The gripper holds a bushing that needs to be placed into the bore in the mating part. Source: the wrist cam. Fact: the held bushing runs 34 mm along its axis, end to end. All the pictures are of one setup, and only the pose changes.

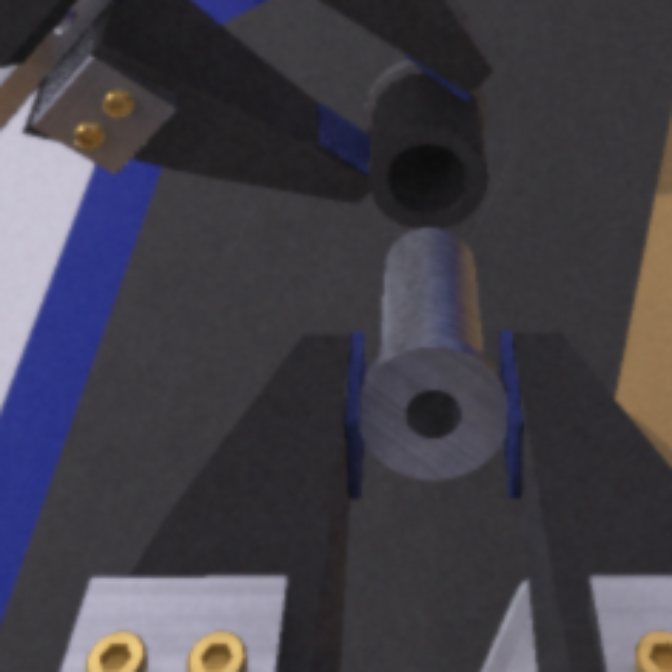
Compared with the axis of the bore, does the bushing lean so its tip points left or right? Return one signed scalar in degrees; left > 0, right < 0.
0

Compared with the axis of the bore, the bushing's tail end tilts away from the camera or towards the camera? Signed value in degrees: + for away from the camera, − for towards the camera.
-7

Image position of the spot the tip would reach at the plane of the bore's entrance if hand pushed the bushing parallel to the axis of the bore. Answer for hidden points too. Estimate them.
(428, 181)

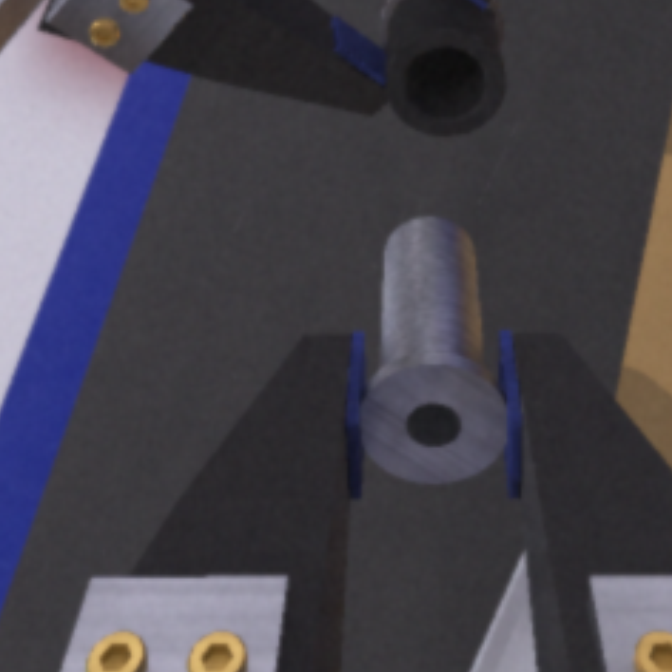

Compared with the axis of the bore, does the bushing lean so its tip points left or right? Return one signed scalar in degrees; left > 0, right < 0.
0

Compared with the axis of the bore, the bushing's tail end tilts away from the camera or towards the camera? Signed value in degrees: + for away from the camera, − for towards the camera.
0

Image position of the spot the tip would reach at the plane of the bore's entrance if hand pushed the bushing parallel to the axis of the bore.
(427, 156)

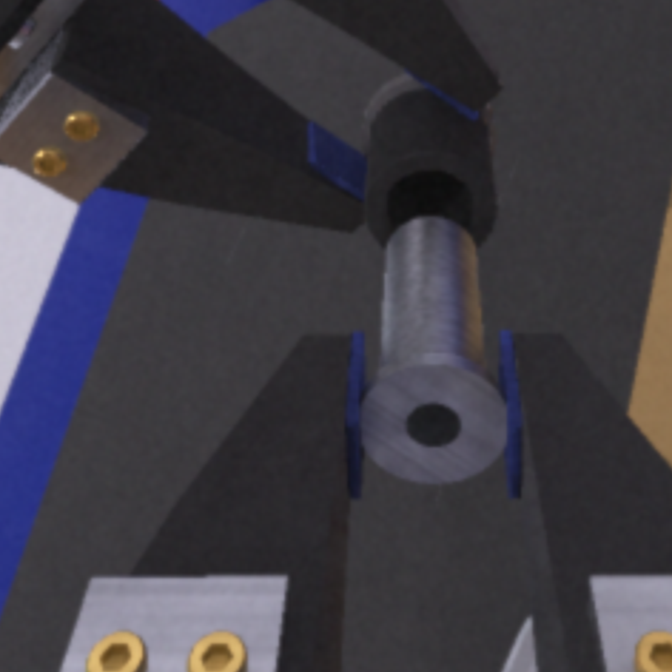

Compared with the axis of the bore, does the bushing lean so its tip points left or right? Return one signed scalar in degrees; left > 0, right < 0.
0

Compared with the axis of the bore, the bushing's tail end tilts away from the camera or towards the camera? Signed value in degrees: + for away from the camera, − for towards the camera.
0

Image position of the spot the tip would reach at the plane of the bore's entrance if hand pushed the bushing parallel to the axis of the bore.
(430, 229)

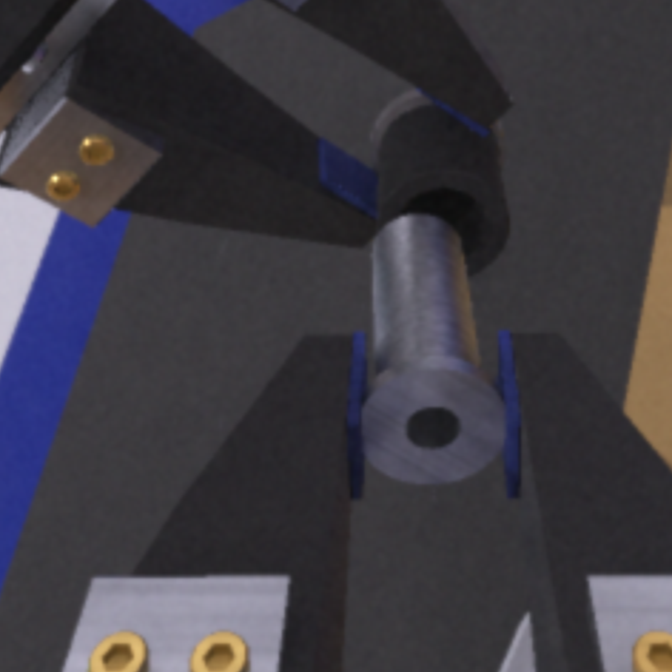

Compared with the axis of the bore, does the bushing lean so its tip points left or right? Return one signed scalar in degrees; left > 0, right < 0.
2

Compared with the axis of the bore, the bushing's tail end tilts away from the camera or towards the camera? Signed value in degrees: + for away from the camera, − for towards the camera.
1

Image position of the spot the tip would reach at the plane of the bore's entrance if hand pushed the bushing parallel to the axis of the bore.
(416, 226)

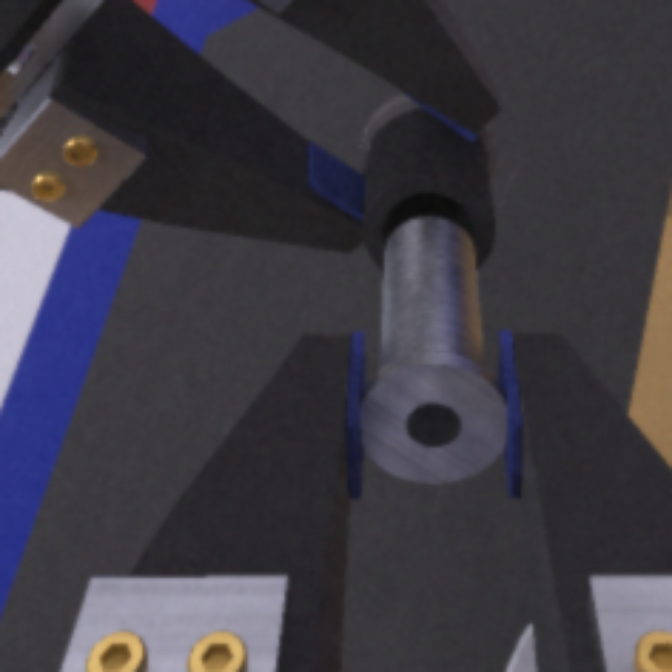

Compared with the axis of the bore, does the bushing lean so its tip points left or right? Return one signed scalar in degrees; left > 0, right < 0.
0

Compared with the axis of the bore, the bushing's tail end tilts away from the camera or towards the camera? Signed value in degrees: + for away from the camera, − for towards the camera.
0

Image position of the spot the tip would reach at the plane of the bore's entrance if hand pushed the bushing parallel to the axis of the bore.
(429, 233)

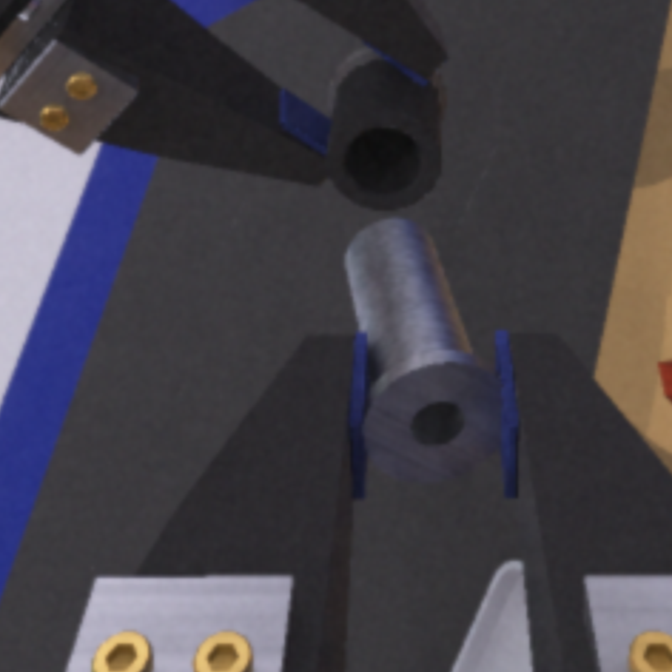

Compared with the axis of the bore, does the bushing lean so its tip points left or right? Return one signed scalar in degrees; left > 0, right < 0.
11

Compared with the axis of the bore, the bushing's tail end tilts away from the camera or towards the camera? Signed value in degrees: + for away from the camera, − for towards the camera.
-1

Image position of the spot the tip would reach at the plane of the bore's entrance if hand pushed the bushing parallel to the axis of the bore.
(394, 150)

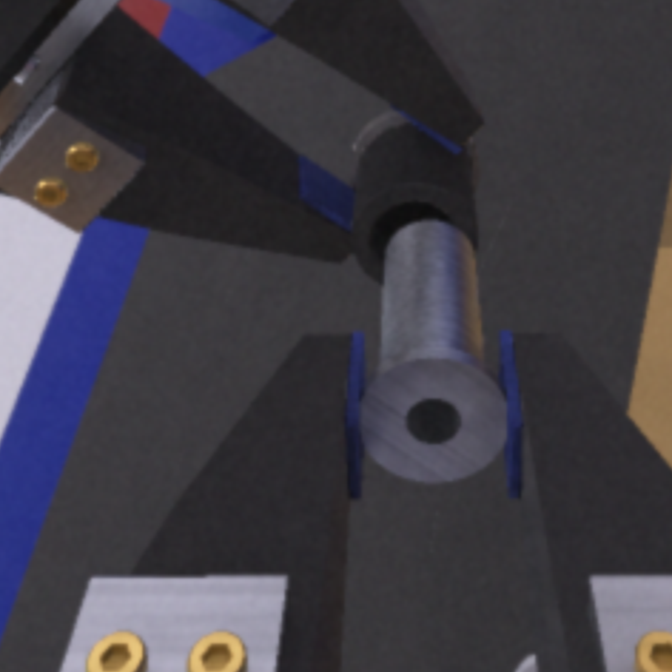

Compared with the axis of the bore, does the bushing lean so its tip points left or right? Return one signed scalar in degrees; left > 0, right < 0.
0

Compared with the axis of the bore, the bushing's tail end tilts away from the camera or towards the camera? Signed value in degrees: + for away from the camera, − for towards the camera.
0

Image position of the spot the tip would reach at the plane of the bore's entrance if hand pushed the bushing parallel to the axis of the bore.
(428, 219)

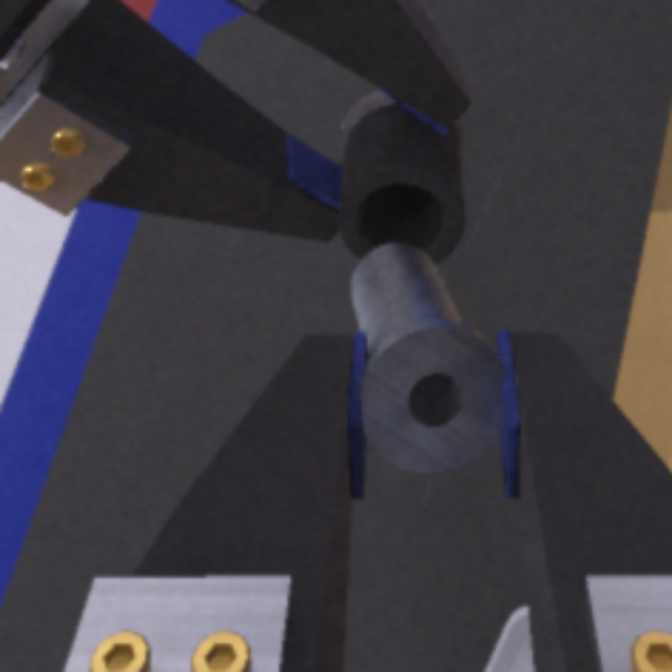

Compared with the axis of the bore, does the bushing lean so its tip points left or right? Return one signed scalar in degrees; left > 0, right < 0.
9

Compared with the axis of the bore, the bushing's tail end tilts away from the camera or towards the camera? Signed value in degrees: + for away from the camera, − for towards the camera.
-15

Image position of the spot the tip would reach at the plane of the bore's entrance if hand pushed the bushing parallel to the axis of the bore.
(396, 234)
